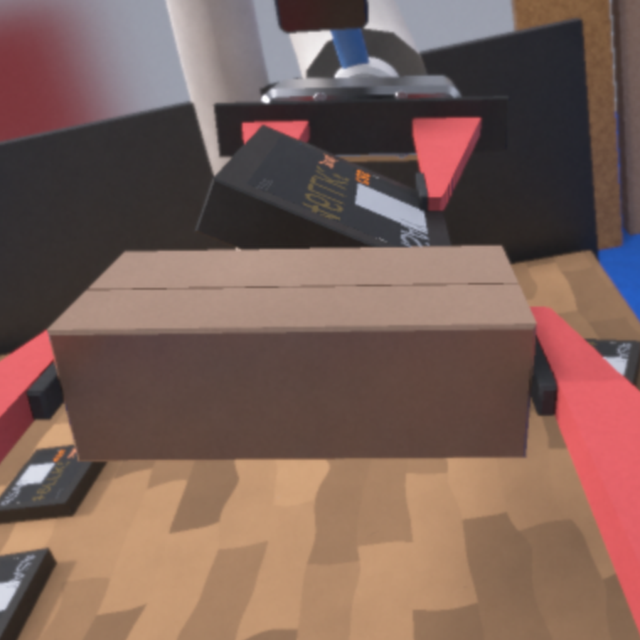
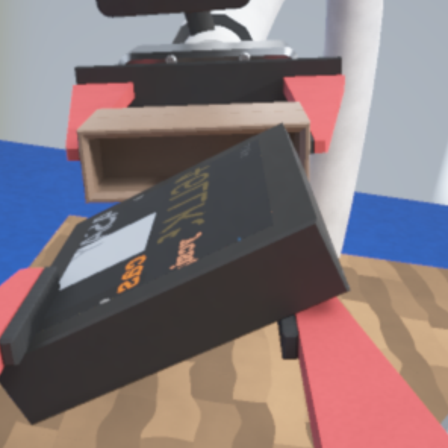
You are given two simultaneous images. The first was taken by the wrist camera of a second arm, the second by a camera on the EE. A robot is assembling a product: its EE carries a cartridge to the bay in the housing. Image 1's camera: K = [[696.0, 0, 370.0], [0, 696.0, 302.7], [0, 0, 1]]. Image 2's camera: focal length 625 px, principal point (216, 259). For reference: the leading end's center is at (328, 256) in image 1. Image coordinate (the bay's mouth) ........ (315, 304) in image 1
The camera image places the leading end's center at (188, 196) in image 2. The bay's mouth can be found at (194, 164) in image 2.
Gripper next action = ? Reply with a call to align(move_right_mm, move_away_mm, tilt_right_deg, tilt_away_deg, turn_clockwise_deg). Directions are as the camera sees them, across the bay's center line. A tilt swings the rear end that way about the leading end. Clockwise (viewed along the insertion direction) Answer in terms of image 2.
align(0.1, -0.7, 0, 0, 25)
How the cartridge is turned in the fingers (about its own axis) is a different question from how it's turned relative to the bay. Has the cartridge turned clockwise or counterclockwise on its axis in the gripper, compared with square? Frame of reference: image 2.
Counterclockwise
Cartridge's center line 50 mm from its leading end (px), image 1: (342, 194)
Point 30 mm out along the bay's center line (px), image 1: (328, 247)
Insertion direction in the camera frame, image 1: [-0.02, 0.41, -0.91]
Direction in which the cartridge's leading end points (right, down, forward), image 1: [-0.02, 0.41, -0.91]
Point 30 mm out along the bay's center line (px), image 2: (188, 198)
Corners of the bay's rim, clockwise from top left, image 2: (87, 140), (300, 132), (299, 188), (93, 194)
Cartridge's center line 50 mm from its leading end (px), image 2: (170, 290)
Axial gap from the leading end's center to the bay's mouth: 26.5 mm
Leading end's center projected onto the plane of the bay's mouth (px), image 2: (193, 166)
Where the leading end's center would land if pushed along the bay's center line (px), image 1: (317, 307)
